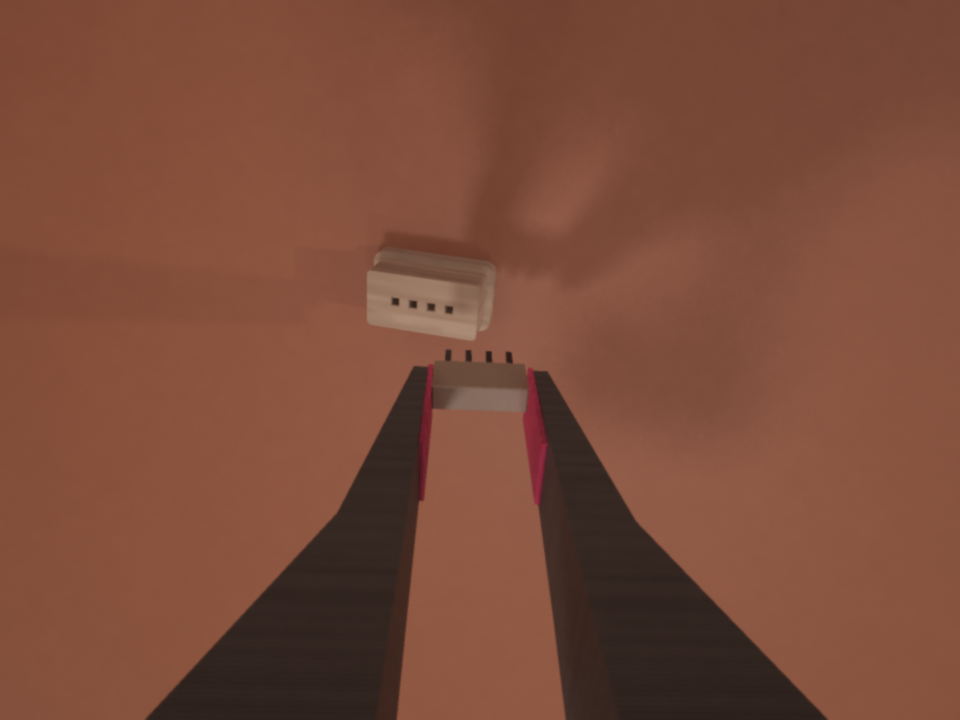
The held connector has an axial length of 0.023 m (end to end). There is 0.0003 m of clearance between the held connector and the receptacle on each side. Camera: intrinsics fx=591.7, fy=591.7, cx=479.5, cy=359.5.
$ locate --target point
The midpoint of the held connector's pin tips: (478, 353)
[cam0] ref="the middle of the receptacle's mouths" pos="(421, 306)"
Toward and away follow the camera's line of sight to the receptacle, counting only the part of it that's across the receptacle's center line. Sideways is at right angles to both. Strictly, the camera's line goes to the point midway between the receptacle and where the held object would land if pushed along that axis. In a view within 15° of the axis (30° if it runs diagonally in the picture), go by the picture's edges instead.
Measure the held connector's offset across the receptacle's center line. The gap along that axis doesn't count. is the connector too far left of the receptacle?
no
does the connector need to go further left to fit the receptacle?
yes
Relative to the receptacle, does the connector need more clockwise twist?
Yes.
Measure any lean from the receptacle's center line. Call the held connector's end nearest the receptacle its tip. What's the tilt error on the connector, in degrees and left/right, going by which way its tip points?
11° left
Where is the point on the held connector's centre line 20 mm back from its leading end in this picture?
(479, 393)
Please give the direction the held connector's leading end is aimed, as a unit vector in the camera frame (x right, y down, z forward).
[-0.02, -0.47, 0.88]
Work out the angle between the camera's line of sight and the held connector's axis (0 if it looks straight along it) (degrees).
27°
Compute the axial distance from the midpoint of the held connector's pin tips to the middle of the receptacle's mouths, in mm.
13 mm
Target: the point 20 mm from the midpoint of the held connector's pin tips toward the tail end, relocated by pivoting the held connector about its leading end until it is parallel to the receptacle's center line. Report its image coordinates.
(461, 392)
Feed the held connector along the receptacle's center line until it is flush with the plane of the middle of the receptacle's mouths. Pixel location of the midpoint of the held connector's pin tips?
(487, 332)
